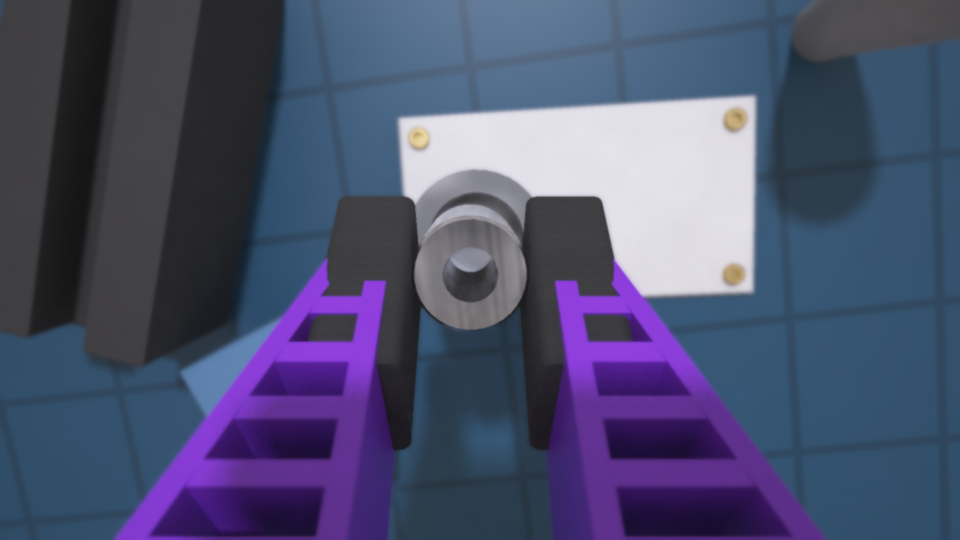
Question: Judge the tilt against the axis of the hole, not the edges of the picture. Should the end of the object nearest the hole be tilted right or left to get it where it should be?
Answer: right
